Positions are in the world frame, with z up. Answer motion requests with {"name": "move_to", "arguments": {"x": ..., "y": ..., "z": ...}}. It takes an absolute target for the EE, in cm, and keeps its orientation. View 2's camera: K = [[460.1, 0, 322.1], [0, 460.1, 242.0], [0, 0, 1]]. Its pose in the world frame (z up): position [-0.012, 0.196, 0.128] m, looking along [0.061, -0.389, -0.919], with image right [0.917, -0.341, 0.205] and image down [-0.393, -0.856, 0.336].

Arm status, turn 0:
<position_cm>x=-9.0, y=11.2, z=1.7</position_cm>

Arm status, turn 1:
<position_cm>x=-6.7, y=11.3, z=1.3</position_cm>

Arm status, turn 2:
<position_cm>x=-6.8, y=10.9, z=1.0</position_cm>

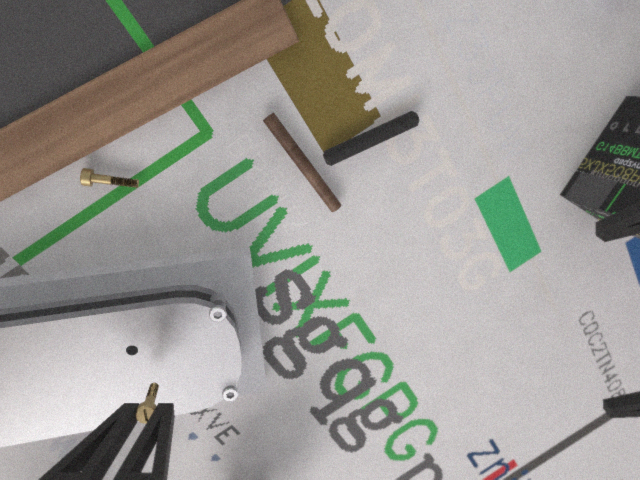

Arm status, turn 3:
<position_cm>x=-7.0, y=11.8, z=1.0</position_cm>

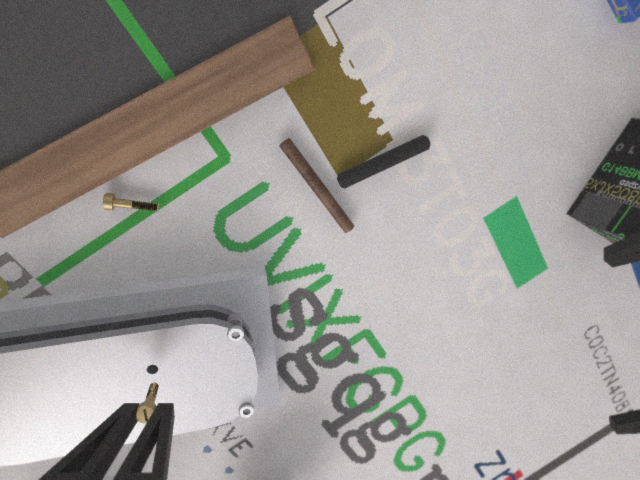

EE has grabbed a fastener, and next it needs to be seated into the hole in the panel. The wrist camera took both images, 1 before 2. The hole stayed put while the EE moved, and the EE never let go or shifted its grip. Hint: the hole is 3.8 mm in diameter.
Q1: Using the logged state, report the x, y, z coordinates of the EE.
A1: x=-7.0, y=11.8, z=1.0
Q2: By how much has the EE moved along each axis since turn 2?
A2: x=-0.2, y=0.9, z=0.0
